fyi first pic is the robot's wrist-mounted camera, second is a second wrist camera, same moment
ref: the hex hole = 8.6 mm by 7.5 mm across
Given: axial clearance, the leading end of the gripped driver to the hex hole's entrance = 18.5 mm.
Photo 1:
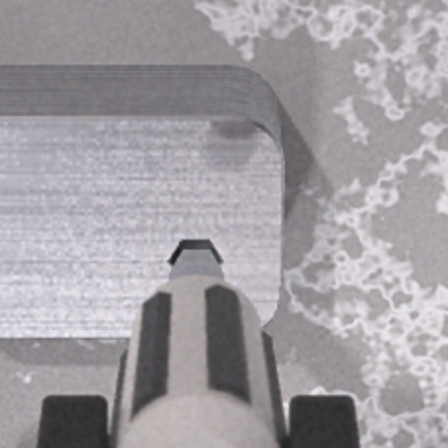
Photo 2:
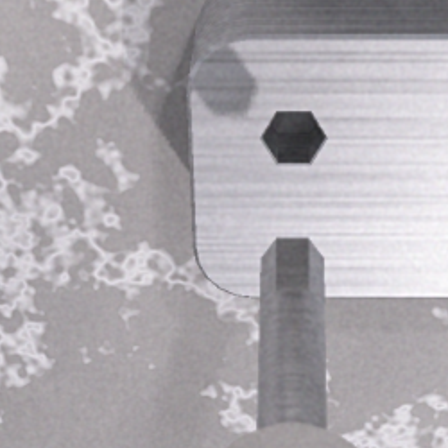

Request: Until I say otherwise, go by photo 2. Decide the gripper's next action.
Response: Tilt the gripped driver's back end 14 degrees nearer to the camera, pivoting on its tip. Move the gripped driver 7.9 mm nearer to the camera. Then push it straight in.
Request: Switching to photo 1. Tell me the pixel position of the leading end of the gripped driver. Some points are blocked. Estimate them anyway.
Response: [196, 272]
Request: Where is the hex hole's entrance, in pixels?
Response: [195, 261]
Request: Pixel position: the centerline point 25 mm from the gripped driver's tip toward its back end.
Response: [197, 317]
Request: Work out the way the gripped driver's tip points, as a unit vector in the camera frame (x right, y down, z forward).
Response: [0.00, -0.05, 1.00]
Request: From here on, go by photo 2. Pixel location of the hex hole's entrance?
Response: [293, 138]
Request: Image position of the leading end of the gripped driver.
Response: [292, 255]
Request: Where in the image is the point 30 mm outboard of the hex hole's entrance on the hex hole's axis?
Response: [294, 244]
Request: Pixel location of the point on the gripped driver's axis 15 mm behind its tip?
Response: [292, 339]
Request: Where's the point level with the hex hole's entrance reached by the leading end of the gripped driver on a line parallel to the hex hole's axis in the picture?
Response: [292, 191]
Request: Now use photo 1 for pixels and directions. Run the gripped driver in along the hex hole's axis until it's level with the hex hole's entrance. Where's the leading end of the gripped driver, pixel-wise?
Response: [196, 217]
